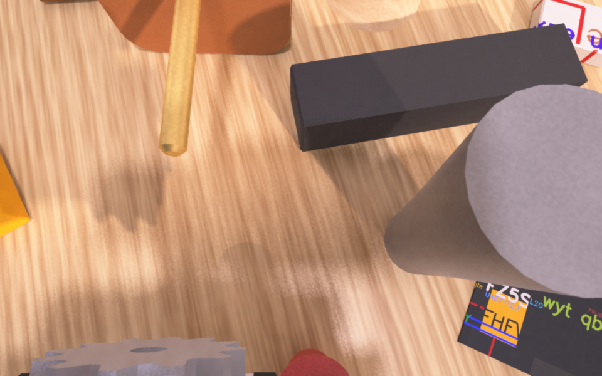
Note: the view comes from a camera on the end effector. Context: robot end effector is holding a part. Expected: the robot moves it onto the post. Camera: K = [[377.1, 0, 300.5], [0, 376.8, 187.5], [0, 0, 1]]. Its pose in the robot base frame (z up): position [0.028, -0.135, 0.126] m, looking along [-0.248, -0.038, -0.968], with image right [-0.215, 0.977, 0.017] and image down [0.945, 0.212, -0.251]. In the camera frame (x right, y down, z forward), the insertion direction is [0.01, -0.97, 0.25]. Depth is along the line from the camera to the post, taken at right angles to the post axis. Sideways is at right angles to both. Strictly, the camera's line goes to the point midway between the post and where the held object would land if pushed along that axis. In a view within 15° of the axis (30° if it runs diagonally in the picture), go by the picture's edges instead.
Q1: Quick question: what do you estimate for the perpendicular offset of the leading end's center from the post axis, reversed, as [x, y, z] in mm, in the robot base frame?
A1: [-0.1, 0.6, 0.3]
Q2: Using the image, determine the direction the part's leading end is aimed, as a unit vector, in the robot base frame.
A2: [-0.98, -0.22, 0.00]
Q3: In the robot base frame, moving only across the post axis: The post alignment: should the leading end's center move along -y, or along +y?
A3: +y
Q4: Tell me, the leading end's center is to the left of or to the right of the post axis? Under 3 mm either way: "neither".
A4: neither
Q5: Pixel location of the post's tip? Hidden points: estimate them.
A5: [172, 153]
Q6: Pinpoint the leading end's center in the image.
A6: [149, 349]
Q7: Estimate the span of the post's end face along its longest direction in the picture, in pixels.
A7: 17 px
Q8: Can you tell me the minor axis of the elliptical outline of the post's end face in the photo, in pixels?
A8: 5 px
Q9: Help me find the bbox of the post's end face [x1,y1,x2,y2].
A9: [163, 151, 180, 156]
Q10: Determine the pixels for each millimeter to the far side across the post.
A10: 1.5
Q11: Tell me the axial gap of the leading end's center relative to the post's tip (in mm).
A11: 38.9 mm
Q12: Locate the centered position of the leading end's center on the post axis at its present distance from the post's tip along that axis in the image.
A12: [152, 349]
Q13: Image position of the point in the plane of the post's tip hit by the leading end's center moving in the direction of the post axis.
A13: [169, 154]
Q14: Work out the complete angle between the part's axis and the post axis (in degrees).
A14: 1°
